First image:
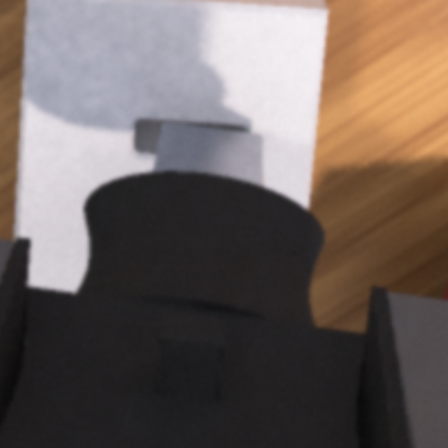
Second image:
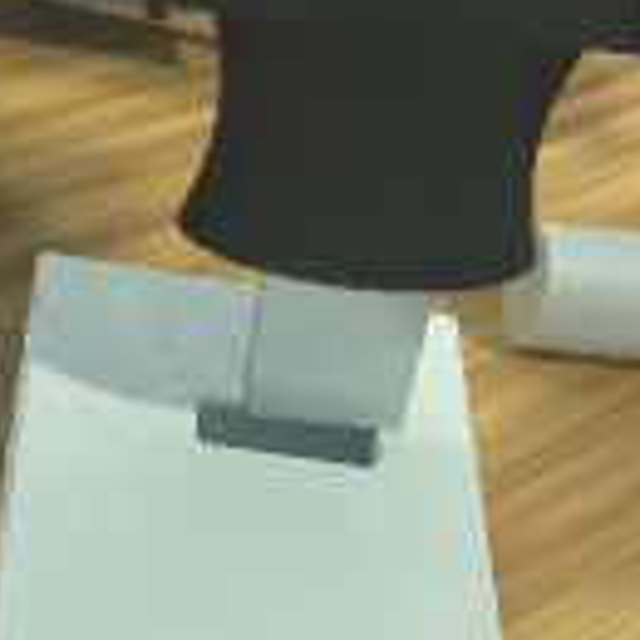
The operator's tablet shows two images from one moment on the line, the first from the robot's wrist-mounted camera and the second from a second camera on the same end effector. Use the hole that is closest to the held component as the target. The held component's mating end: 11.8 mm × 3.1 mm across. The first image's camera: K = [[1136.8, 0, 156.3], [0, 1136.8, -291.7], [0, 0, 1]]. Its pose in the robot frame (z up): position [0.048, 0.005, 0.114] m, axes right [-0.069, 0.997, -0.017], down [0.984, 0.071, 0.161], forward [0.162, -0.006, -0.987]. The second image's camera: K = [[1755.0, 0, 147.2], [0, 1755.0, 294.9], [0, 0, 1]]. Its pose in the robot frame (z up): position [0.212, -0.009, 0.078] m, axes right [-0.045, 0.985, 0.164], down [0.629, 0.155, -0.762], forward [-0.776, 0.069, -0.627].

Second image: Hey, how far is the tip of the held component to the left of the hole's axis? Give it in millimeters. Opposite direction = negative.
-2.0
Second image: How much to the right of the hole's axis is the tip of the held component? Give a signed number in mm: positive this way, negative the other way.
2.0
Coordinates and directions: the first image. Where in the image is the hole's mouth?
[189, 141]
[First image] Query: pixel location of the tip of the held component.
[211, 139]
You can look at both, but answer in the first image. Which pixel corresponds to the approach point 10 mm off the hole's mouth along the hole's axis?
[190, 191]
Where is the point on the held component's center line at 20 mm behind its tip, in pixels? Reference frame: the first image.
[200, 249]
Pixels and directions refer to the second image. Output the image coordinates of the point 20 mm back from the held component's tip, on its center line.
[365, 190]
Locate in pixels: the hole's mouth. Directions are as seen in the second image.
[286, 430]
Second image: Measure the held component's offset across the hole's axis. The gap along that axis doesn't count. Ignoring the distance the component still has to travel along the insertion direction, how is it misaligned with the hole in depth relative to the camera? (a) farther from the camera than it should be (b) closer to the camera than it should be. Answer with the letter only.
a
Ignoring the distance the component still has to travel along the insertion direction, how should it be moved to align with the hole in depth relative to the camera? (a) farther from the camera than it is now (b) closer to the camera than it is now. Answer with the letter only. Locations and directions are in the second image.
b
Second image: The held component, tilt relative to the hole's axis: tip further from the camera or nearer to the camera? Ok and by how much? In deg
Further, 1°
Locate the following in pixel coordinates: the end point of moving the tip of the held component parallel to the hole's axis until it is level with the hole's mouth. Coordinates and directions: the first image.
[210, 133]
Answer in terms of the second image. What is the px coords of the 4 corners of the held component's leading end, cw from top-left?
[245, 388], [396, 404], [398, 431], [245, 415]
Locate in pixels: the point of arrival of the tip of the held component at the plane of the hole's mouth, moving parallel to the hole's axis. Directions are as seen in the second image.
[317, 423]
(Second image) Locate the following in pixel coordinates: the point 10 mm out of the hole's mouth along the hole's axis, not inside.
[317, 327]
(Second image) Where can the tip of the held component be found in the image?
[321, 409]
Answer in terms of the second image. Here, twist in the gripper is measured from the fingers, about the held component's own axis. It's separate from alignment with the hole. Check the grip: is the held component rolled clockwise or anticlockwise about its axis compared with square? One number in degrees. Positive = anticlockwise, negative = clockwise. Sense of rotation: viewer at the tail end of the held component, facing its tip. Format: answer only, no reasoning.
0
